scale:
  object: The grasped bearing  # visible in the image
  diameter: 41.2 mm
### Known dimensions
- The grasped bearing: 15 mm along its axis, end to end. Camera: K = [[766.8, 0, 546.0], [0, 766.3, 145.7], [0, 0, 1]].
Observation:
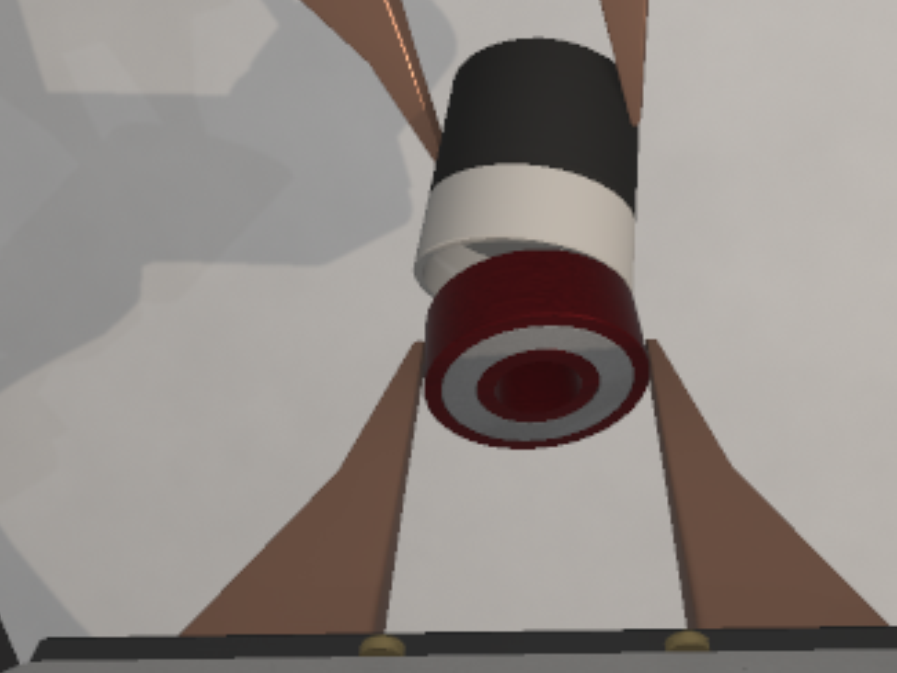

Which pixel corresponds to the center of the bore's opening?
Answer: (522, 287)

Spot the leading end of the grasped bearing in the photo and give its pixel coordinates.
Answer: (531, 322)

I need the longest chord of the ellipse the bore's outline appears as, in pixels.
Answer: 202

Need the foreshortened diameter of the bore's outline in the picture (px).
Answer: 81

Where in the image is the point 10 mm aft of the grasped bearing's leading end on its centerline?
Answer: (536, 365)

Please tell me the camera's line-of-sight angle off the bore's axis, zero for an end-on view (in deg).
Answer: 67

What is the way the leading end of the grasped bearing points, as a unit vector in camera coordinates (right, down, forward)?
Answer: [-0.10, -0.62, 0.78]

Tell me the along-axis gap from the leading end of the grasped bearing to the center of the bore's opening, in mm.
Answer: 9

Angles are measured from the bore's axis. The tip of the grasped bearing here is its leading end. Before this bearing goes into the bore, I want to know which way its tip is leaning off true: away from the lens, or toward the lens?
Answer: Away from the lens

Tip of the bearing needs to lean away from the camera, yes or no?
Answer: No

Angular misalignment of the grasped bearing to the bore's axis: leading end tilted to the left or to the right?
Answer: left

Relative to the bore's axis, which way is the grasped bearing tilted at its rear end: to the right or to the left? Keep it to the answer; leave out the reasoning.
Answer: right

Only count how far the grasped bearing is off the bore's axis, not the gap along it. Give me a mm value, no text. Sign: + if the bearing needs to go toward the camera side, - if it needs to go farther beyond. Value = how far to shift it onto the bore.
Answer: -4
